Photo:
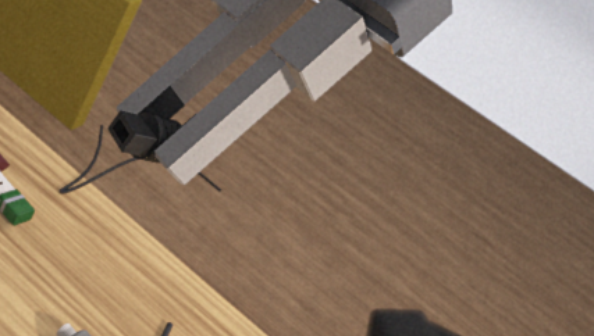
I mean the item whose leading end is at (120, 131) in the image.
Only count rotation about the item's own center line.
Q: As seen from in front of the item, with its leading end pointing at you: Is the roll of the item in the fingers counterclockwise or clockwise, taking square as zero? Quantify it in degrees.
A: Clockwise, 6°
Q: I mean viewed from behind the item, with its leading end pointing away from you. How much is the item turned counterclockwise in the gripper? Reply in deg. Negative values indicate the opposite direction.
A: 6
